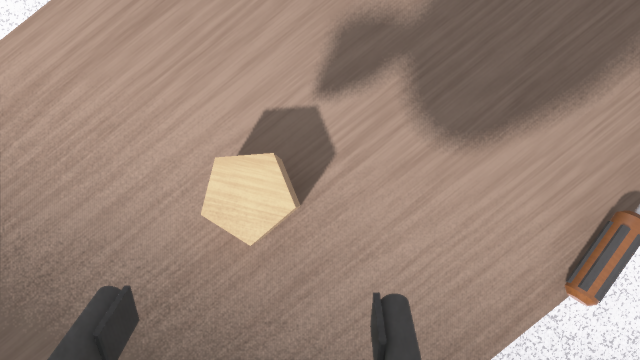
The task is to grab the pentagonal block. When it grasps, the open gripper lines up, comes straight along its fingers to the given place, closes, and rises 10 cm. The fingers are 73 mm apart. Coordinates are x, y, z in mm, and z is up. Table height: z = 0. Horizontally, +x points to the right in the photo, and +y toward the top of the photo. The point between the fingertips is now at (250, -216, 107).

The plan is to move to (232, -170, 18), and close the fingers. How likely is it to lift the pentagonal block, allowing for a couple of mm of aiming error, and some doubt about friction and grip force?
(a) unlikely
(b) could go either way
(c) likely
c
